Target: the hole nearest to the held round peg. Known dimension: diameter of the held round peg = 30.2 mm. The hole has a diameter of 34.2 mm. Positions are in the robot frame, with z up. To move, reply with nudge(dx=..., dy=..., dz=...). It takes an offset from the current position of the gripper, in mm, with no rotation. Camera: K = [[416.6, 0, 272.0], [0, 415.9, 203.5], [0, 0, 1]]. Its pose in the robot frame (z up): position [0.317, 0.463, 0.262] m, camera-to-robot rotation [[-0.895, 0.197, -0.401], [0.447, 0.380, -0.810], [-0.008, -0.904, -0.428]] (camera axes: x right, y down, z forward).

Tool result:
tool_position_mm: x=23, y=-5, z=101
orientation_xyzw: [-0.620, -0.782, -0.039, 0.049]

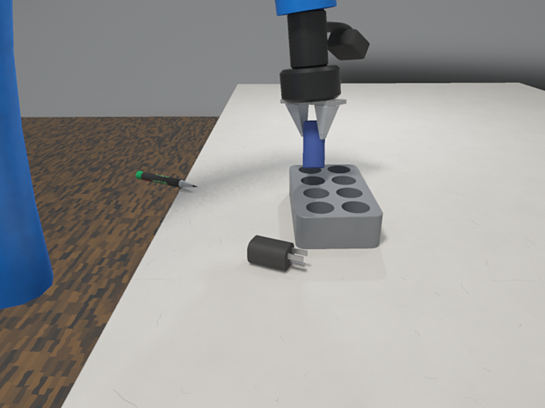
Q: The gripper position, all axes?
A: x=23, y=-5, z=101
